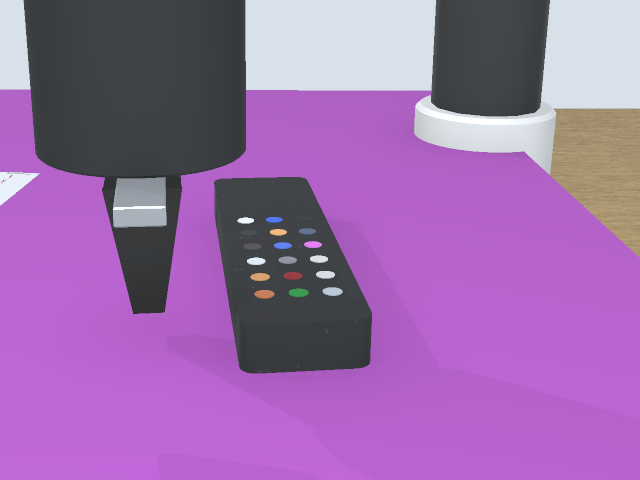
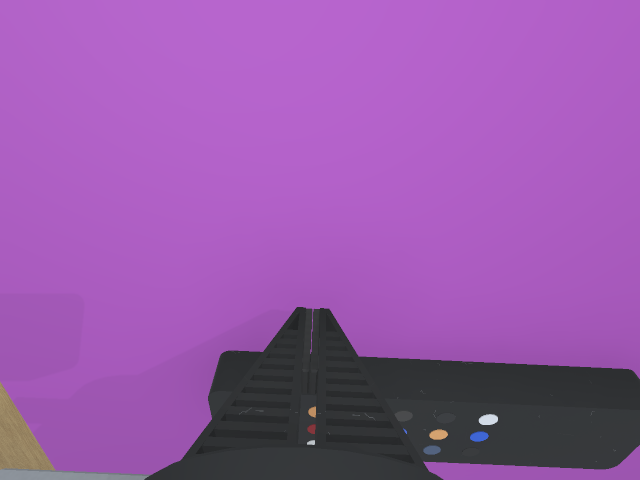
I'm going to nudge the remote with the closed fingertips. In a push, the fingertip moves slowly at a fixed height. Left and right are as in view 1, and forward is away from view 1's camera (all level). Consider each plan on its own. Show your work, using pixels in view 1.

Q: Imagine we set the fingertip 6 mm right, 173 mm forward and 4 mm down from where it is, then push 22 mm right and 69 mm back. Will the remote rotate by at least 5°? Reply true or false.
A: Center of mass: (279, 256)
Path: (214, 180) to (247, 223)
Looking along the push, its line passes 1 mm right of the center of mass.
That leaves almost no lever to turn it.
Answer: false

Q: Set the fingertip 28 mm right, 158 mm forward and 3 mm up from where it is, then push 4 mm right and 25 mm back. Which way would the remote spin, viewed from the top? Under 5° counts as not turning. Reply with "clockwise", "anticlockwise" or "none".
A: Center of mass: (279, 256)
Path: (255, 176) to (260, 191)
The line of the push goes through the center of mass.
That leaves almost no lever to turn it.
Answer: none

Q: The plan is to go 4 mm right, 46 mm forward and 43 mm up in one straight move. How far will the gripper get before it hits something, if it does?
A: Path of the gripper's tip: (149, 307) to (174, 156)
Height above the table: 9 mm to 53 mm
Nothing is in the way.
Answer: All the way

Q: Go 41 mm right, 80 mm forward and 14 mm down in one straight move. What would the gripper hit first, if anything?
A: Path of the gripper's tip: (149, 307) to (273, 266)
Height above the table: 9 mm to -5 mm
After 39 mm, a finger hits the remote at (228, 261).
Answer: The remote

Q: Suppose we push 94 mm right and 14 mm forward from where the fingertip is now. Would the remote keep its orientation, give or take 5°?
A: Center of mass: (279, 256)
Path: (149, 307) to (408, 296)
Looking along the push, its line passes 48 mm right of the center of mass.
Pushing on the right turns it counterclockwise.
Answer: No.

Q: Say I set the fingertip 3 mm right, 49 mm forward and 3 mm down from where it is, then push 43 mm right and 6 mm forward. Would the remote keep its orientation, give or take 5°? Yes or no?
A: Center of mass: (279, 256)
Path: (176, 265) to (282, 262)
The line of the push goes through the center of mass.
That leaves almost no lever to turn it.
Answer: Yes
